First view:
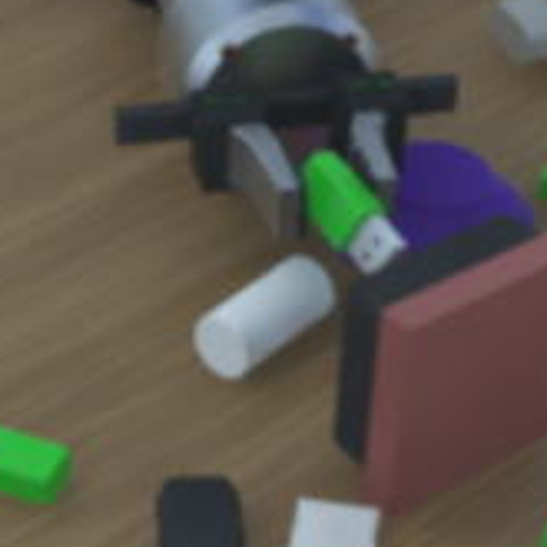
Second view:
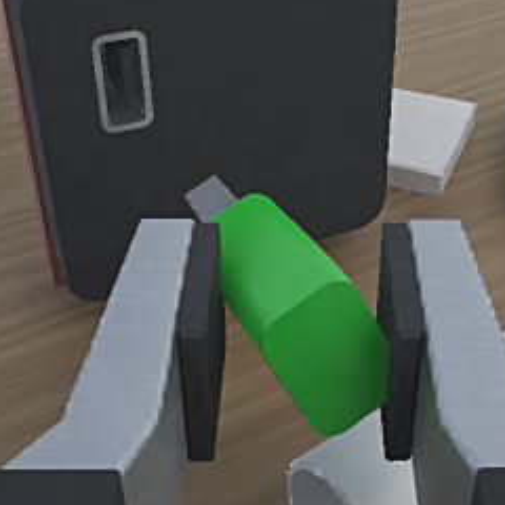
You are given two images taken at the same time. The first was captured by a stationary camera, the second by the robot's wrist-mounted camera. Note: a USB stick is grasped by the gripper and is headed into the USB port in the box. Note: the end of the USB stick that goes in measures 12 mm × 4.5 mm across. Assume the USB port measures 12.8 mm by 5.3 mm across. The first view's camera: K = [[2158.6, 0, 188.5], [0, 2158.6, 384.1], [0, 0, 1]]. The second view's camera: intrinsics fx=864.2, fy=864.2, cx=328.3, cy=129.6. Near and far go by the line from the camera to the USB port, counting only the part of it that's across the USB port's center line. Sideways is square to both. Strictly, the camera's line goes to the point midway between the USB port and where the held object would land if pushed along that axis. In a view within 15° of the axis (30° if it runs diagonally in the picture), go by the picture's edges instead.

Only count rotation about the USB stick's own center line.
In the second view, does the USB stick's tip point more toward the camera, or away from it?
away

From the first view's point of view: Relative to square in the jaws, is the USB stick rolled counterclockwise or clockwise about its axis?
clockwise
